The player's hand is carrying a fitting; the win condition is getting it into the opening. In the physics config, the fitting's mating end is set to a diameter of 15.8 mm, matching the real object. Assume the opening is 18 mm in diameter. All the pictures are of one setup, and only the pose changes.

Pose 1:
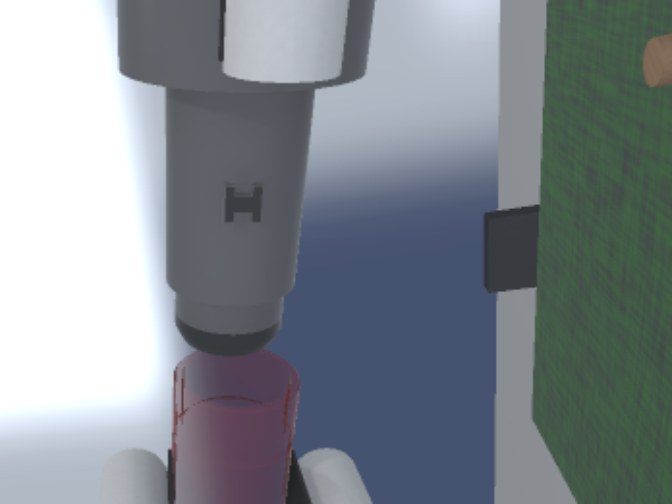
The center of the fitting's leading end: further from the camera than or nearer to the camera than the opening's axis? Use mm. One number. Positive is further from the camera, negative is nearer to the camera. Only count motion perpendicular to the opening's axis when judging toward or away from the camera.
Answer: -6.4
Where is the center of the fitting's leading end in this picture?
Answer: [227, 333]
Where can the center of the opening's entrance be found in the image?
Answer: [236, 375]

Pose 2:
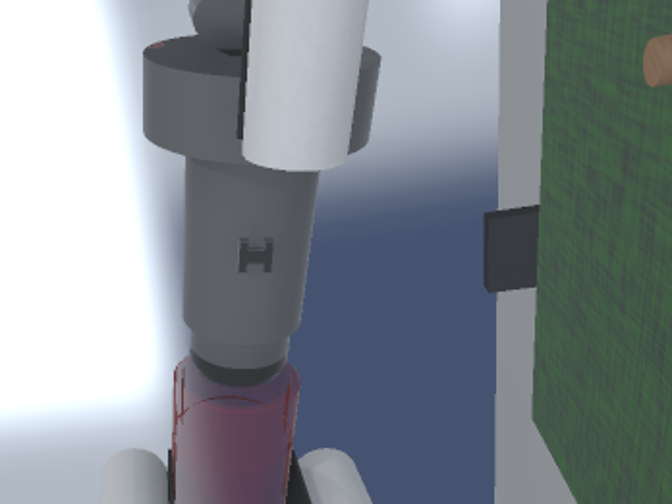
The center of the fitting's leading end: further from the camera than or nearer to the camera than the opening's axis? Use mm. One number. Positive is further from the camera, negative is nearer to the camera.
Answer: 0.0
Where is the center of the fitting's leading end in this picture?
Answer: [237, 364]
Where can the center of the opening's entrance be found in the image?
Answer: [236, 375]

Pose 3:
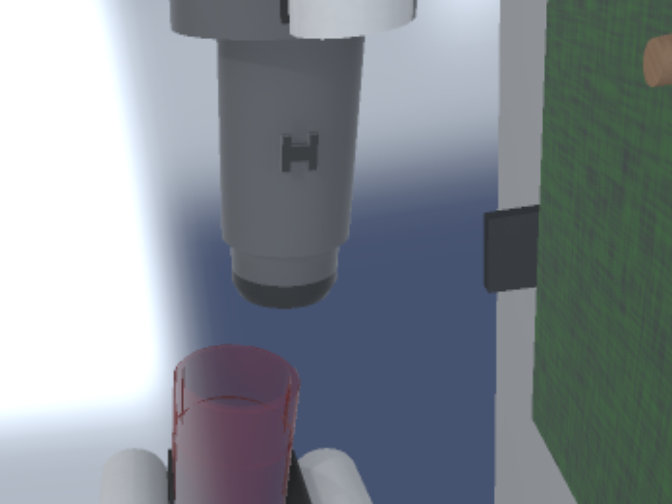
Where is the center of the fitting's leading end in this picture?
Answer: [283, 288]
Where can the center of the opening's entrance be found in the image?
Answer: [236, 375]

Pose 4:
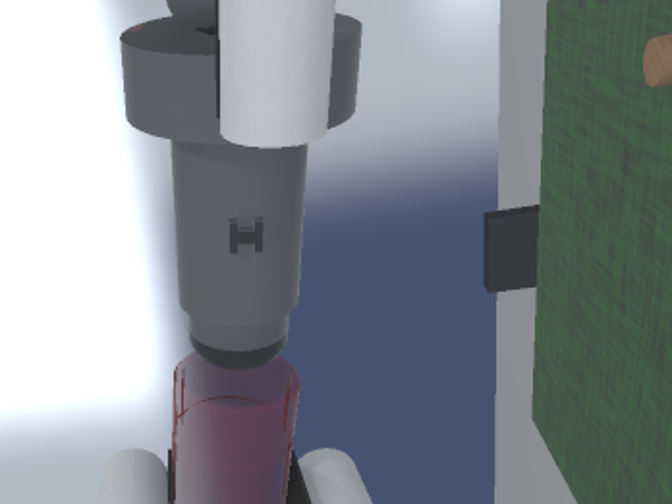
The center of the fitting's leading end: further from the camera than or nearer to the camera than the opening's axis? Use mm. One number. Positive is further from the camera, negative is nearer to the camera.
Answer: 0.7
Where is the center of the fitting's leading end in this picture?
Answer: [238, 346]
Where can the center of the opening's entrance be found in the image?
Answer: [236, 375]
